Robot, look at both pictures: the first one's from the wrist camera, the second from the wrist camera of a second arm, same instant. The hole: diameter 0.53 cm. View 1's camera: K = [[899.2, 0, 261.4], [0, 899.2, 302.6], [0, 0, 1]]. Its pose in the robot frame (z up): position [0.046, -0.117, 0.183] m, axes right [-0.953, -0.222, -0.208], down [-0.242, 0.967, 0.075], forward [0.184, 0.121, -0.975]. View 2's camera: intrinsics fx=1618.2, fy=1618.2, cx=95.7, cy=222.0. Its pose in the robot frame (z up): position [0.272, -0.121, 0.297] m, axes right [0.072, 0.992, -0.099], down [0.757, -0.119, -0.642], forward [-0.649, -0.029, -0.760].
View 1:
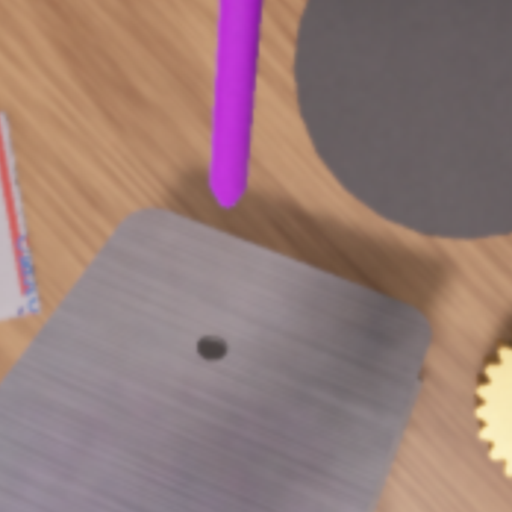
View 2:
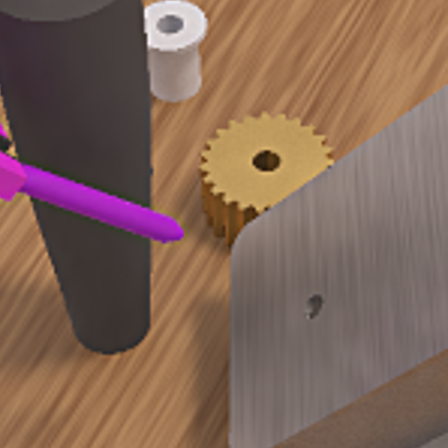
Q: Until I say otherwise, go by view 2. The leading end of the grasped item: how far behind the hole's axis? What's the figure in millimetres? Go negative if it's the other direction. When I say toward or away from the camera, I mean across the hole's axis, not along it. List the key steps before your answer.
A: View 2: tip at (180, 235), hole at (313, 306)
View 1: tip at (227, 202), hole at (212, 347)
Let g be the gap along the axis, d the offset away from view 2's camera, and s the offset downward in view 2
s ≈ 0.6 mm
In view 2 it looks 28.1 mm out along the axis: 0.82 g + 0.57 d = 28.1
In view 1 it looks 0.0 mm across the axis (right is positive): 0.92 d - 0.39 s = 0.0
Solving: g = 34.1 mm, d = 0.3 mm
=> 0.3
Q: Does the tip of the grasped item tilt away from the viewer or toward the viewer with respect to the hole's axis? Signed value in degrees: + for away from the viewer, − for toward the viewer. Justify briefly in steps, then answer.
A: Tip at (180, 235)
30 mm back along its center line: (41, 185)
If it were straight, that would be at (54, 163)
The difference has a component of 2.3 px away from the viewer
At about 2.28 px/mm, that's 2.3 / 2.28 = 1.0 mm
Its tail end leans asin(1.0 / 30) = 2° that way, so its tip points toward the viewer
=> -2
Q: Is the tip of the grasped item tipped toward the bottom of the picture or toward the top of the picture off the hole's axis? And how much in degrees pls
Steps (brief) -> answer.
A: Tip at (180, 235)
30 mm back along its center line: (41, 185)
If it were straight, that would be at (54, 163)
The difference has a component of 25.1 px toward the bottom of the picture
At about 5.54 px/mm, that's 25.1 / 5.54 = 4.5 mm
Its tail end leans asin(4.5 / 30) = 9° that way, so its tip points toward the top of the picture
=> Up, 9°
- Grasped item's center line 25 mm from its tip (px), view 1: (239, 32)
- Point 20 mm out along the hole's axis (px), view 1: (220, 270)
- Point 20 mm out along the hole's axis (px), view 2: (238, 264)
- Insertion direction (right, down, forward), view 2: [0.78, 0.43, 0.45]
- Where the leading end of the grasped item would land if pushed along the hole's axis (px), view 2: (311, 309)
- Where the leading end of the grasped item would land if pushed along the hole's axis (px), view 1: (212, 344)
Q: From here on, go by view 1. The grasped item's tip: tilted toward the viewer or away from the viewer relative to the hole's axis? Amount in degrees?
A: Toward, 9°
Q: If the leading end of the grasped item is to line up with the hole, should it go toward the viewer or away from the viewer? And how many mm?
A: Toward, 0.6 mm
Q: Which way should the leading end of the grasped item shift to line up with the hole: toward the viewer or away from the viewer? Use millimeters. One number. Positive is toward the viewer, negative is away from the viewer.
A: 0.6
